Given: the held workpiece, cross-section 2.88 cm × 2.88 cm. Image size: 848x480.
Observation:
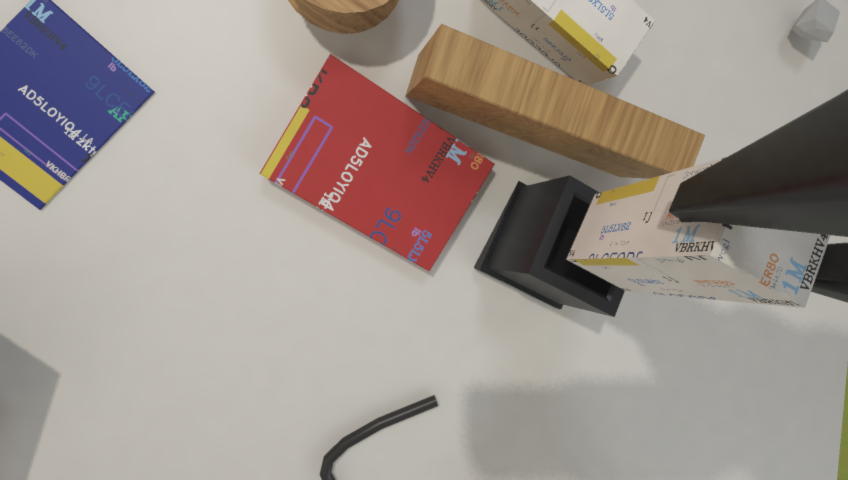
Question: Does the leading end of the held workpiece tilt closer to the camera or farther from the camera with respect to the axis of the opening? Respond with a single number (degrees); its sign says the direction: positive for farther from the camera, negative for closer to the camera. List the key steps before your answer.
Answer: If it were straight, the held workpiece would be seen about 38° from end-on
It's seen about 33° from end-on
Its tail end leans 38 - 33 = 5° closer to the camera, so its leading end points farther from the camera
So: 5
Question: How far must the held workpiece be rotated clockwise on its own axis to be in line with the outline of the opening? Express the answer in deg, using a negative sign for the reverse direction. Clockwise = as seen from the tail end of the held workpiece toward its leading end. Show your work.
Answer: Across its leading end, its midline runs from (597, 274) to (623, 212)
Matched to the opening, that would run from (598, 274) to (622, 211)
So it's rolled about 2° clockwise
So: -2
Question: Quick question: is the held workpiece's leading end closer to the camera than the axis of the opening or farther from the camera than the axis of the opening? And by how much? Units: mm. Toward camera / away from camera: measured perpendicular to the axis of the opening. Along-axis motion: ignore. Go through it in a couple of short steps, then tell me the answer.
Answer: Leading end at (610, 243), opening at (592, 247)
Gap along the axis ≈ 10.1 mm
Pushed straight in, it lands at (594, 242)
Its miss has a component of 2.0 px farther from the camera
Scale that way ≈ 2.08 px/mm
Offset = 2.0 / 2.08 = 1.0 mm
So: farther, 1.0 mm
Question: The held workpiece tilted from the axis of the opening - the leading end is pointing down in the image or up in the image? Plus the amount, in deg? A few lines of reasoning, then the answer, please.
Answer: Leading end at (610, 243)
50 mm back along its center line: (710, 234)
If it were straight, that would be at (723, 244)
The difference has a component of 9.2 px up in the image
At about 3.45 px/mm, that's 9.2 / 3.45 = 2.7 mm
Its tail end leans asin(2.7 / 50) = 3° that way, so its leading end points down in the image
So: down, 3 degrees
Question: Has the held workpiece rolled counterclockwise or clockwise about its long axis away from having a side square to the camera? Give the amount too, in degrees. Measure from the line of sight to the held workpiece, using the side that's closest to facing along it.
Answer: clockwise, 31 degrees
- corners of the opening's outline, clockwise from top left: (576, 195), (635, 229), (608, 297), (547, 266)
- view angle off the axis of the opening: 36 degrees
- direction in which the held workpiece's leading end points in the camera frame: [-0.18, 0.07, 0.98]
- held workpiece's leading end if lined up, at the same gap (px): (608, 247)
